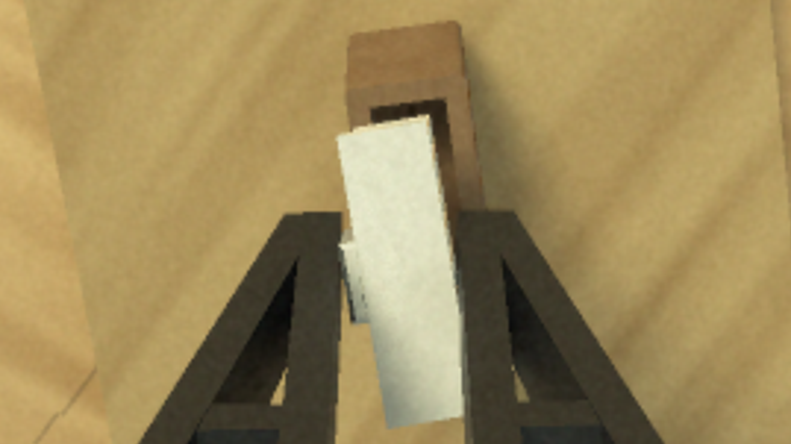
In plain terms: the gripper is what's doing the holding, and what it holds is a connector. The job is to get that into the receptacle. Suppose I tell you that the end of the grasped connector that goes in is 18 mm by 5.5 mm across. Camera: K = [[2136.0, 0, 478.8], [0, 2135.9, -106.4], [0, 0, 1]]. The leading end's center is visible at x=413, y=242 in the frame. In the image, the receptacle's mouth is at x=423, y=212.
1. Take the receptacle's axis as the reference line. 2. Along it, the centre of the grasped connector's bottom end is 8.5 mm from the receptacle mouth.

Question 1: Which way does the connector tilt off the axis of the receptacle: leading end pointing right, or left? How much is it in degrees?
right, 2 deg

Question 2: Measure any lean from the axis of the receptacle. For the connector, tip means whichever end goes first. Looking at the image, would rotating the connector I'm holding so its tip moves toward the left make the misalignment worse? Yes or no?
No

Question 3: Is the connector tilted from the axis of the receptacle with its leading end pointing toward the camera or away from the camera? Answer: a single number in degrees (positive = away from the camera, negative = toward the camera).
18

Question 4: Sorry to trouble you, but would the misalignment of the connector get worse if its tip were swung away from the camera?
Yes

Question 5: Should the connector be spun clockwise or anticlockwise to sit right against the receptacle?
clockwise

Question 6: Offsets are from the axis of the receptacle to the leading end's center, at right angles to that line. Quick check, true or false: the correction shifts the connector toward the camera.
False

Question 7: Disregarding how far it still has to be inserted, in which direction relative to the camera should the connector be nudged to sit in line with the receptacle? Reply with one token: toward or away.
away

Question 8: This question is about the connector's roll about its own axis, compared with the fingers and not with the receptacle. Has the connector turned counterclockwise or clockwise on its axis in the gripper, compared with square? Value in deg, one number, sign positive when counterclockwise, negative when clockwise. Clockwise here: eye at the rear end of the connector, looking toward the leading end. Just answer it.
10

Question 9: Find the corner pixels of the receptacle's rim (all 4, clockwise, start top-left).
x=369, y=107, x=445, y=97, x=475, y=313, x=402, y=323

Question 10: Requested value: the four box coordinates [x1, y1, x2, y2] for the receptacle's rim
[369, 97, 475, 323]

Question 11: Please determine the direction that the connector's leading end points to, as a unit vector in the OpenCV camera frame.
[0.00, 0.02, 1.00]

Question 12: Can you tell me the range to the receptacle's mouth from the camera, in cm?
16.7 cm

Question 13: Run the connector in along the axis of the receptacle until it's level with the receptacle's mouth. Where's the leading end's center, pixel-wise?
x=412, y=193

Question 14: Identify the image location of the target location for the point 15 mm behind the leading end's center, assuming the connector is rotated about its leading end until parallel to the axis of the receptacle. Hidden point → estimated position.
x=415, y=341
